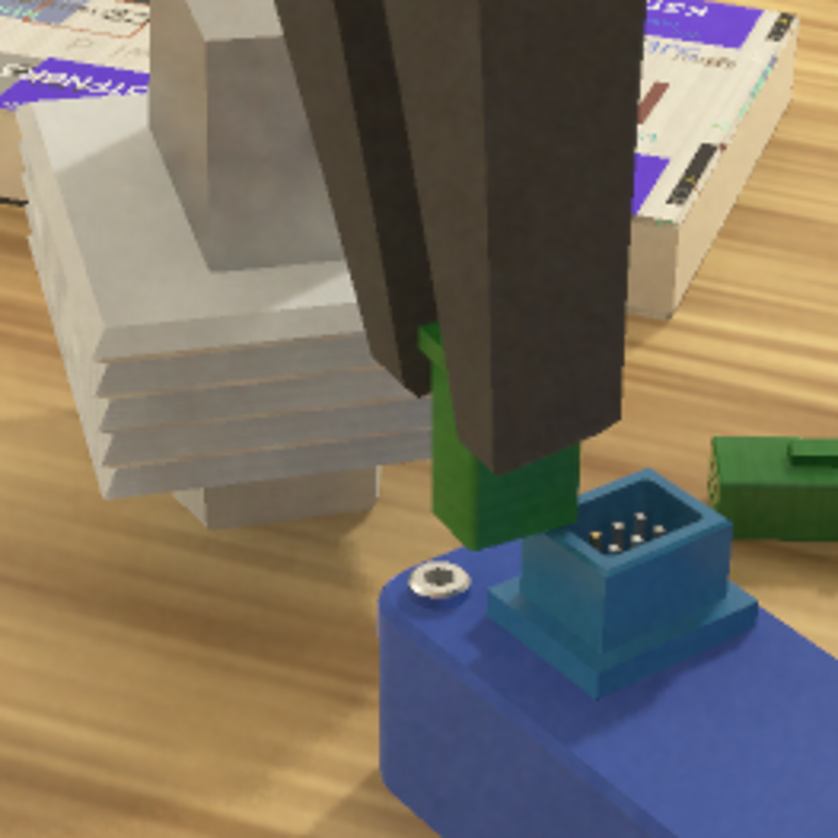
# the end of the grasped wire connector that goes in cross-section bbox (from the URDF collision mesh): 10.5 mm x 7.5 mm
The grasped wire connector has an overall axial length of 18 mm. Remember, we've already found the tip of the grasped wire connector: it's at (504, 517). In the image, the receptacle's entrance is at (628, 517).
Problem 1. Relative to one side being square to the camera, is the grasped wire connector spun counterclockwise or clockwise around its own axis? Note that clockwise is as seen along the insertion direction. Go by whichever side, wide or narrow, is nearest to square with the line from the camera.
counterclockwise

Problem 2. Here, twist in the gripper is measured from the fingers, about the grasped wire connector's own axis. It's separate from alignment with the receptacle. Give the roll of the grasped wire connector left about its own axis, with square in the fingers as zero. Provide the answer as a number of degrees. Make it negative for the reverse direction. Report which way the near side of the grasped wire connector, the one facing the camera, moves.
0

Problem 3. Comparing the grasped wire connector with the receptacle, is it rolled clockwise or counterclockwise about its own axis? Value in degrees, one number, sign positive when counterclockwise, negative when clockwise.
-8

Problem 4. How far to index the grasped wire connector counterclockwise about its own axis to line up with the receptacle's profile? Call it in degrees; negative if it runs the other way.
8

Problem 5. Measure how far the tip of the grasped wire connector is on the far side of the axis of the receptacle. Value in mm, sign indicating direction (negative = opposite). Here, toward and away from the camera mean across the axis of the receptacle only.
-1.3

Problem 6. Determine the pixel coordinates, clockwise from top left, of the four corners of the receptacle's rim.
(549, 516), (647, 477), (707, 517), (608, 558)

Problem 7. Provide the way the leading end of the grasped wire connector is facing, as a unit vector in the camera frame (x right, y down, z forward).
[-0.06, 0.82, 0.57]

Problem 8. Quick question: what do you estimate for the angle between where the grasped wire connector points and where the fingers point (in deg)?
9 degrees

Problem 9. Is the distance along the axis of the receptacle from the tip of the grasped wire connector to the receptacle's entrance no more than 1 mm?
yes

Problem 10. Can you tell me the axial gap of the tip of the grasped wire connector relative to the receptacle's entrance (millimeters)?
0.2 mm

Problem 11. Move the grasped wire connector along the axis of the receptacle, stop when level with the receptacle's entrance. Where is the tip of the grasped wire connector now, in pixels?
(504, 519)

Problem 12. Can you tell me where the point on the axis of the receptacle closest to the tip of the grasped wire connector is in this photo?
(628, 515)
